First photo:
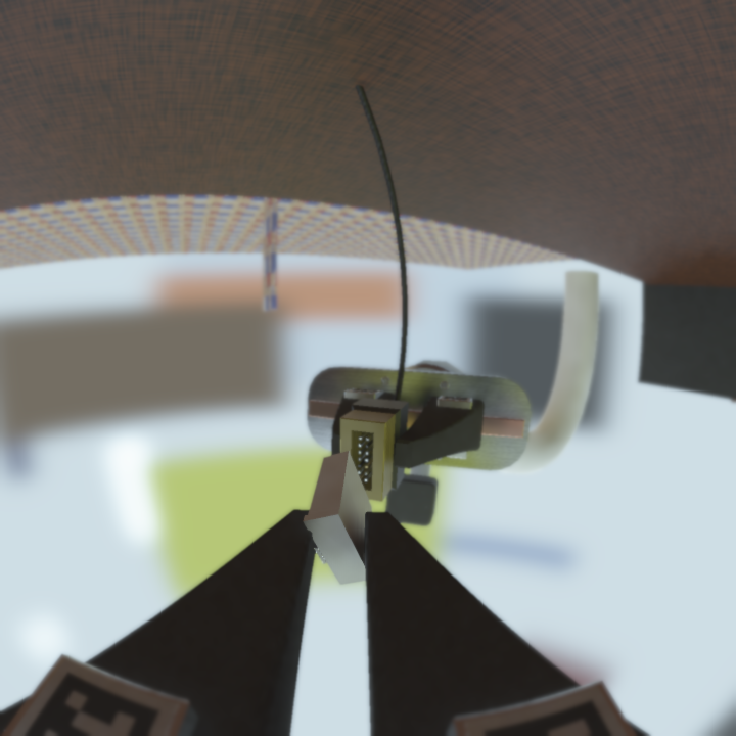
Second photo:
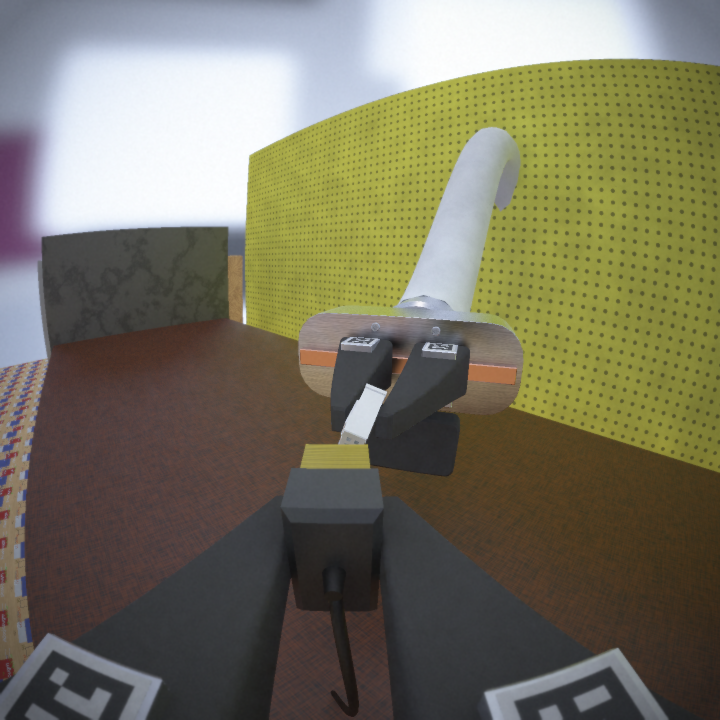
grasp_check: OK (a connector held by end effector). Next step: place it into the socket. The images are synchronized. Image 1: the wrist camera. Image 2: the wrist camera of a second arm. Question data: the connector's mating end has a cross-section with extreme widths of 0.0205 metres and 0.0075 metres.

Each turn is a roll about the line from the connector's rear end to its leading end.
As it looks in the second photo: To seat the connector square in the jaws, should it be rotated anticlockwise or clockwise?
Anticlockwise
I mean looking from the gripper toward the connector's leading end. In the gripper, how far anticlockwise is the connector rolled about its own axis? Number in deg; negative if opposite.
20
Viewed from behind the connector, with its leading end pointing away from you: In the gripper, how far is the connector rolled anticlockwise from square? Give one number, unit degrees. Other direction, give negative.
20
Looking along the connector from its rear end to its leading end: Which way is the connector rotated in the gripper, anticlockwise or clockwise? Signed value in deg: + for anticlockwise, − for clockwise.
20
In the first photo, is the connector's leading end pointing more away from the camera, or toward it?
Away
